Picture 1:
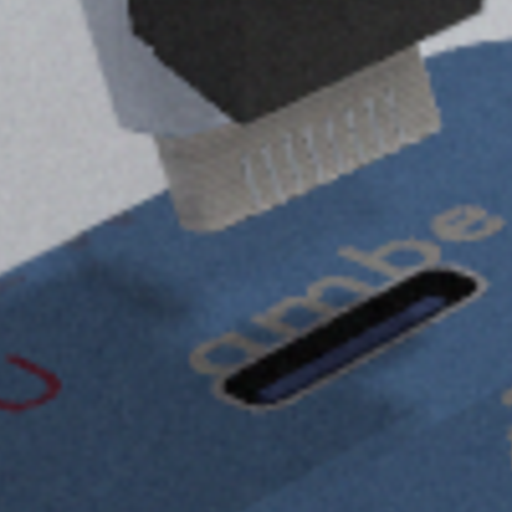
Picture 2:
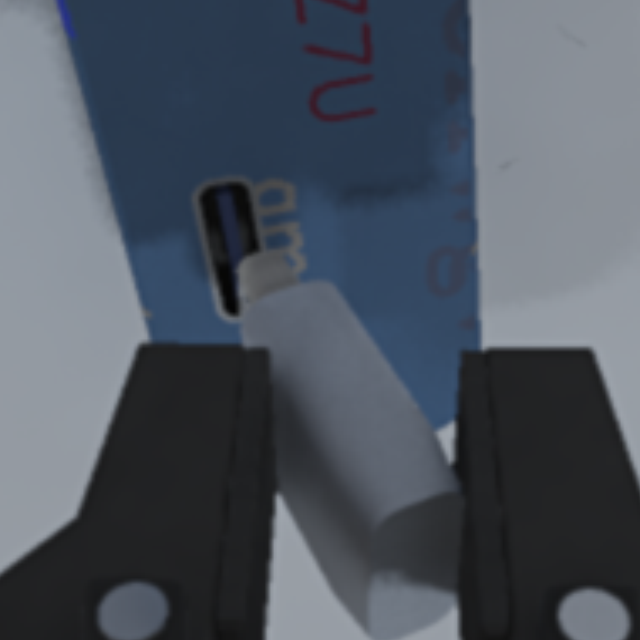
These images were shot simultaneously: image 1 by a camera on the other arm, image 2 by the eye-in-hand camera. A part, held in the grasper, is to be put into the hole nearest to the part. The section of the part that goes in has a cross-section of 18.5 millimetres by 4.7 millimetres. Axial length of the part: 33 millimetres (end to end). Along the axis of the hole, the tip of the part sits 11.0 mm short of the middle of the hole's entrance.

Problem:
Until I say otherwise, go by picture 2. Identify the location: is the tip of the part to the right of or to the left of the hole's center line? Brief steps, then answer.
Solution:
Tip at (263, 320), hole at (235, 252)
Gap along the axis ≈ 11.0 mm
Pushed straight in, it lands at (249, 250)
Its miss has a component of 13.6 px right
Scale that way ≈ 9.39 px/mm
Offset = 13.6 / 9.39 = 1.4 mm
Answer: right
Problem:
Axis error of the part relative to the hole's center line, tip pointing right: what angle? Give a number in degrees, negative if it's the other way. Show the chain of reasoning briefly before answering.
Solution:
Tip at (263, 320)
30 mm back along its center line: (400, 544)
If it were straight, that would be at (313, 568)
The difference has a component of 90.2 px right
At about 11.97 px/mm, that's 90.2 / 11.97 = 7.5 mm
Its back end leans asin(7.5 / 30) = 14° that way, so its tip points left
Answer: -14
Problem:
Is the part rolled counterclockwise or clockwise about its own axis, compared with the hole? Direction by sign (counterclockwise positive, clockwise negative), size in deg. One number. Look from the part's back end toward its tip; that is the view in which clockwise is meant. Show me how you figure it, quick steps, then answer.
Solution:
Across its tip, its midline runs from (241, 327) to (285, 313)
Matched to the hole, that would run from (241, 329) to (284, 312)
So it's rolled about 5° clockwise
Answer: -5
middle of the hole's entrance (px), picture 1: (351, 335)
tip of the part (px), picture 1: (313, 178)
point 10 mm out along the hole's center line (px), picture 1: (330, 199)
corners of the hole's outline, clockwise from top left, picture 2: (196, 187), (247, 178), (271, 310), (224, 320)
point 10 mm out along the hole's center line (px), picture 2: (247, 316)
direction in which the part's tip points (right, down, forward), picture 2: [-0.42, -0.58, 0.69]
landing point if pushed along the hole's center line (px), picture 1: (337, 328)
